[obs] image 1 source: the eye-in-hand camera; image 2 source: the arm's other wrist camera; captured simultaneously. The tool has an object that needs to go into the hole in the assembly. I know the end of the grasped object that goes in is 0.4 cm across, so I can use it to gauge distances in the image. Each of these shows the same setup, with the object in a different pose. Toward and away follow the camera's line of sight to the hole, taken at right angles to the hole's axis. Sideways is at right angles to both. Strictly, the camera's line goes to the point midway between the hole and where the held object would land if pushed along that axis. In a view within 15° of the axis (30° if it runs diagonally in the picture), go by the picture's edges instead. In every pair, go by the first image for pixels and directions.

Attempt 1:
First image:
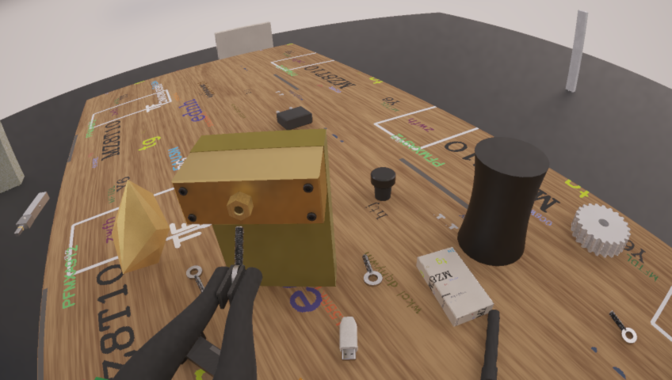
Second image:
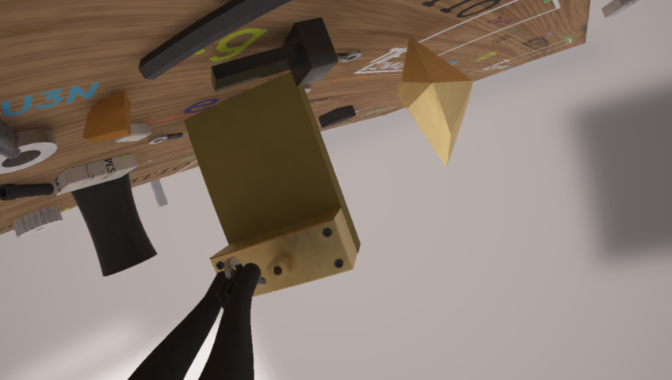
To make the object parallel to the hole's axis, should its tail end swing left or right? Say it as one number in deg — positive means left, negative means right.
17

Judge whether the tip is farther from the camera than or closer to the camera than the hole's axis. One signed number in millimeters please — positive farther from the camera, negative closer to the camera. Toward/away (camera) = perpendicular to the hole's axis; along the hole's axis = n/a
-1.9

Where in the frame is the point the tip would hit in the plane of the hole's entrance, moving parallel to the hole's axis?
(245, 210)

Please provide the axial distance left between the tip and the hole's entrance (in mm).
12.3

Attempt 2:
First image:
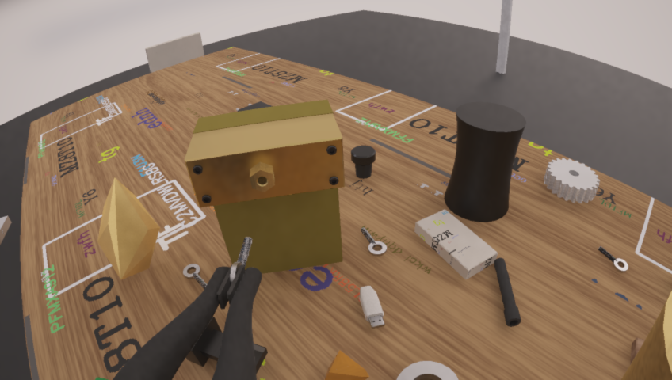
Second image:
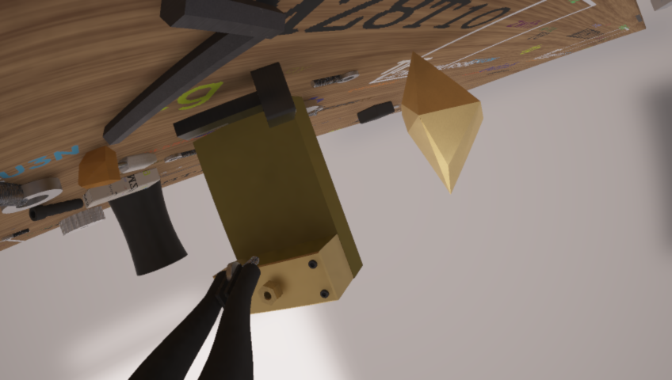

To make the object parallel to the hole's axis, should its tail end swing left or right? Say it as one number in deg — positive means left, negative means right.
-11

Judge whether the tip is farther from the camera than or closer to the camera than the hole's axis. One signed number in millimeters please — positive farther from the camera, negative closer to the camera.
24.8

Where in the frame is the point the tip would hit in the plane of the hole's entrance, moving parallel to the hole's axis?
(248, 224)

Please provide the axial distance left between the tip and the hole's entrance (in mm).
11.4

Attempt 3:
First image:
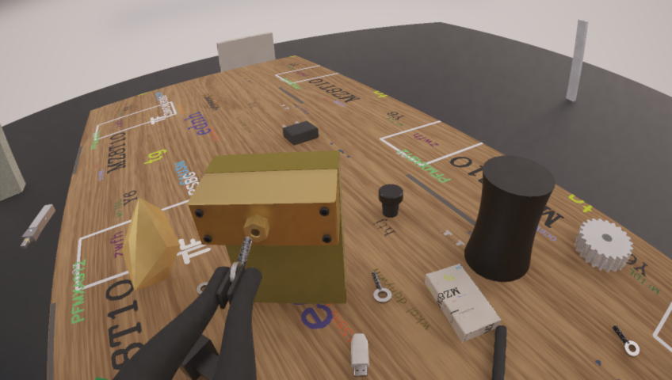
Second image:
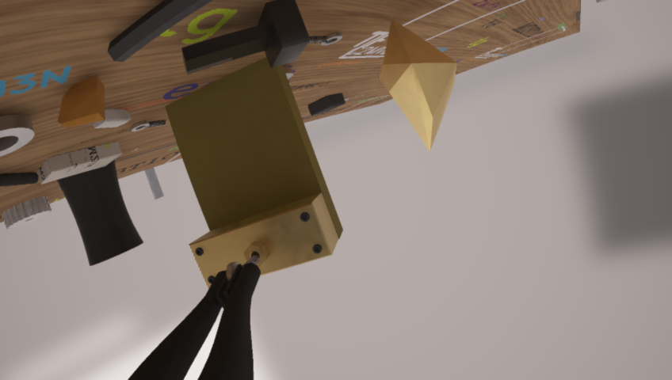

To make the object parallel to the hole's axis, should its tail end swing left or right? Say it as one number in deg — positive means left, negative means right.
1

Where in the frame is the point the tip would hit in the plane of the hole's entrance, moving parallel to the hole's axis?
(250, 232)

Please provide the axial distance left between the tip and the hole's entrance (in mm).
5.3

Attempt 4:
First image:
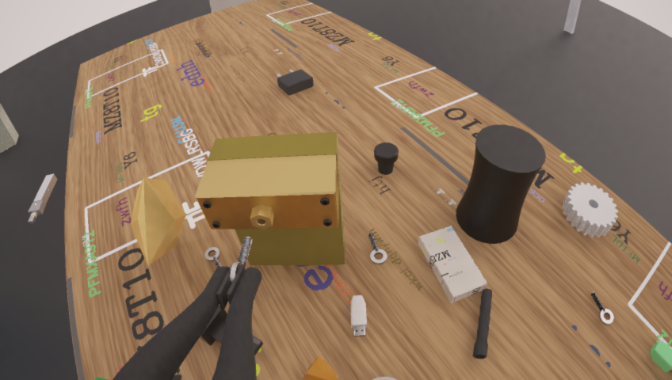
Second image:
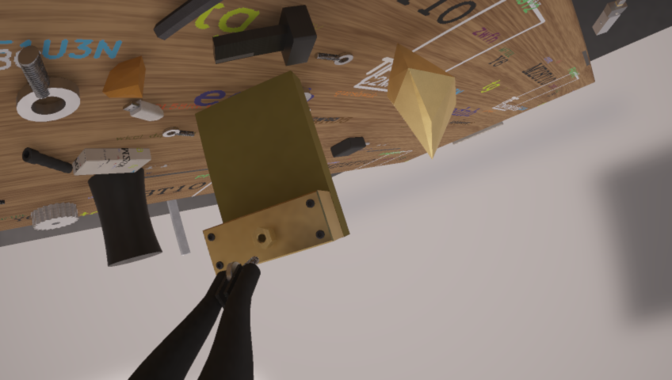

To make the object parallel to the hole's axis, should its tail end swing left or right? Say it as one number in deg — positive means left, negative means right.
-4

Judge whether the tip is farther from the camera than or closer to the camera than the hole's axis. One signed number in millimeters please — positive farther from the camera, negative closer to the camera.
-8.5

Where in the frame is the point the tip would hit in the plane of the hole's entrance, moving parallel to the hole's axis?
(254, 210)

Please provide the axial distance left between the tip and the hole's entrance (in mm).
18.0

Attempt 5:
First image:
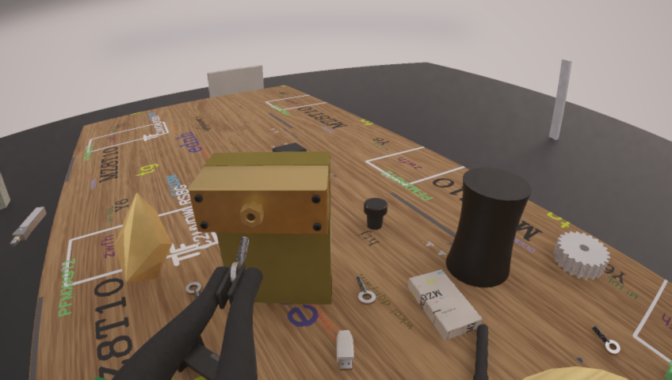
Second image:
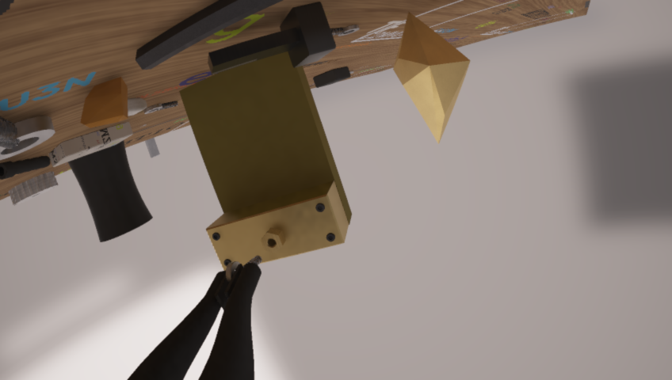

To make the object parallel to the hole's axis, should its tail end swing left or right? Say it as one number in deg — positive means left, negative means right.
6

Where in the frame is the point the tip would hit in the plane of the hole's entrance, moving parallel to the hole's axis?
(252, 217)

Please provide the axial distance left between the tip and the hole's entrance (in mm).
18.8

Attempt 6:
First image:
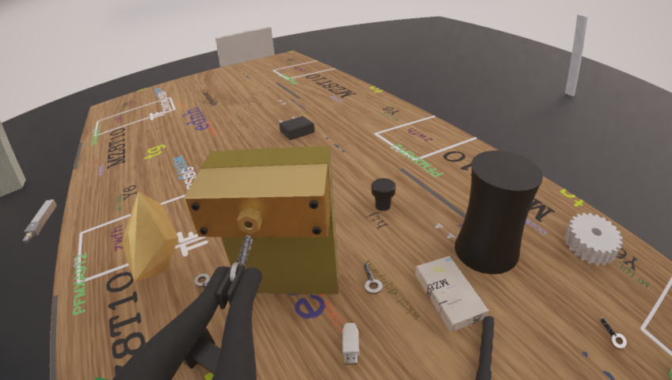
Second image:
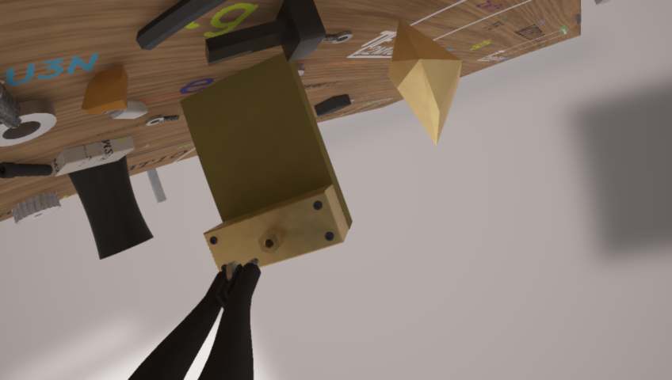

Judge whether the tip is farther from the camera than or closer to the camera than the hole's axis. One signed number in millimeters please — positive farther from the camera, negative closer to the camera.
-5.3

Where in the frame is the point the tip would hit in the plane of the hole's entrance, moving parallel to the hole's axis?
(254, 219)

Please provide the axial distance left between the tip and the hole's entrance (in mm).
14.0
